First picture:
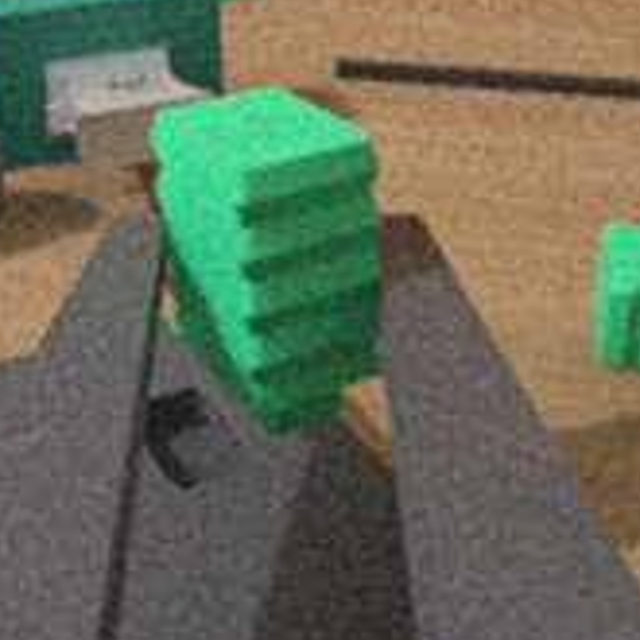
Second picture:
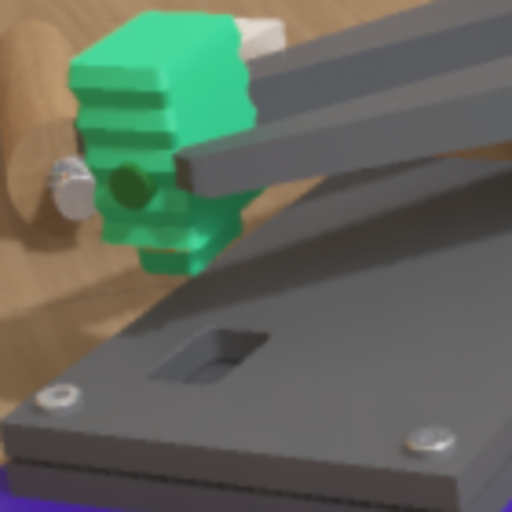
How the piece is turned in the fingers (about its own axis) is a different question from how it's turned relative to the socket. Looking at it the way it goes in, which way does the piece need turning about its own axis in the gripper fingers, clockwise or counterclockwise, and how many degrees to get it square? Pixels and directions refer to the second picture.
27° clockwise
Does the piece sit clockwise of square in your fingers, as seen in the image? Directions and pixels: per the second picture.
No
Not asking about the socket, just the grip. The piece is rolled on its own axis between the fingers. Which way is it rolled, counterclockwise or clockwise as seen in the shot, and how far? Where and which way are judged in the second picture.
Counterclockwise, 27°
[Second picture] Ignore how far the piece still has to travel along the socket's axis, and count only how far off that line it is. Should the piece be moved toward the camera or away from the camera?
toward the camera
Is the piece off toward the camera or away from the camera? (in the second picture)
away from the camera
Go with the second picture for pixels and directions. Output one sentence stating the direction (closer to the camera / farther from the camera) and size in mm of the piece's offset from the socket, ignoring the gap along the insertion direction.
The piece is 11.4 mm farther from the camera.
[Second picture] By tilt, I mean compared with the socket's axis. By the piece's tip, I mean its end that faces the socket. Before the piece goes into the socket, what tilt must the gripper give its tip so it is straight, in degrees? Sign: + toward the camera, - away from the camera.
+3°
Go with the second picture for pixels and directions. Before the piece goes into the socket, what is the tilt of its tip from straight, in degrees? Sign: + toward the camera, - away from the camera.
-3°
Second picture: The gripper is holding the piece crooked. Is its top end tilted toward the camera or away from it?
toward
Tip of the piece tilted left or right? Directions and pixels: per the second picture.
Right
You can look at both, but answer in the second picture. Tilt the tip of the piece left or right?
Left
